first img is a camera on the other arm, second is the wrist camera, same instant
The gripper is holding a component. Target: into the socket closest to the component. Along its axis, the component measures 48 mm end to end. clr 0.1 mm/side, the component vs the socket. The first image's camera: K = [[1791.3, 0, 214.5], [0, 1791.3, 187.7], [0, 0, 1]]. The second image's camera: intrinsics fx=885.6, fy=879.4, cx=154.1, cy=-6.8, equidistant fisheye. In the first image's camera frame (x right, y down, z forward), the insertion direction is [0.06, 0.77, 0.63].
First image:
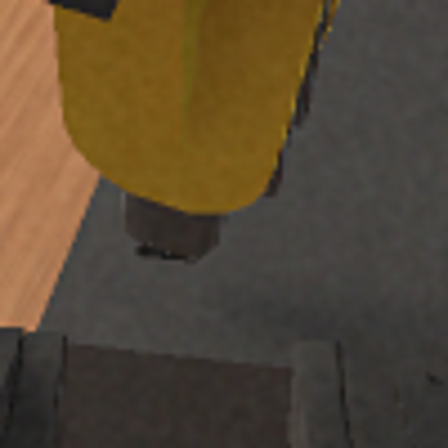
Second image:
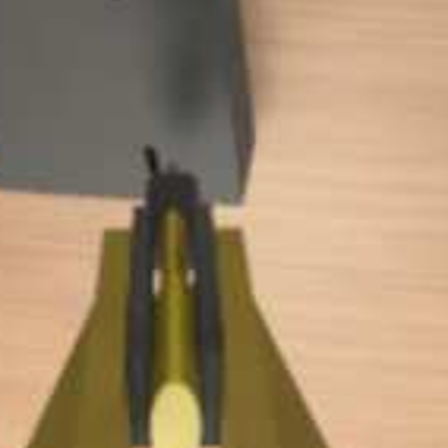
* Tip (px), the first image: [172, 244]
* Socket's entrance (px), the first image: [169, 252]
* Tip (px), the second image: [172, 178]
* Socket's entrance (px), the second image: [152, 161]
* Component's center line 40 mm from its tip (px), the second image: [175, 375]
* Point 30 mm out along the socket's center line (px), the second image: [102, 316]
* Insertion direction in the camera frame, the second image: [0.22, -0.56, 0.80]
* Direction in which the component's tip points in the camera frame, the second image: [0.01, -0.38, 0.92]
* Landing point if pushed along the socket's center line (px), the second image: [179, 154]
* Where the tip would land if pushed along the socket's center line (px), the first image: [176, 286]

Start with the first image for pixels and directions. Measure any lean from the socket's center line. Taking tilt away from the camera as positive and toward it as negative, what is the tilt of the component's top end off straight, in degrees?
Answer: -17°

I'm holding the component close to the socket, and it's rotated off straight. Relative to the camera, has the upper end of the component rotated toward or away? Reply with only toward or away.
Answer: toward

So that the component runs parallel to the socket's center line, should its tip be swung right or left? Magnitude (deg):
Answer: Right, 6°

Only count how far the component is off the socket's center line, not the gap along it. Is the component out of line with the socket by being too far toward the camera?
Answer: Yes

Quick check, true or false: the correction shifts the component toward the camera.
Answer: False

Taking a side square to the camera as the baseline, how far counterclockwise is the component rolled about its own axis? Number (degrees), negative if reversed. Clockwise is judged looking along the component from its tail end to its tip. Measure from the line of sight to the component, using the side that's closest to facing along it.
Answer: -14

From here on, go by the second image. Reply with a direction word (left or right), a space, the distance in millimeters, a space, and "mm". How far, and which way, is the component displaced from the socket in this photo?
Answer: right 3.7 mm

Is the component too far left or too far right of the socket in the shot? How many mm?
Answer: Right, 3.7 mm
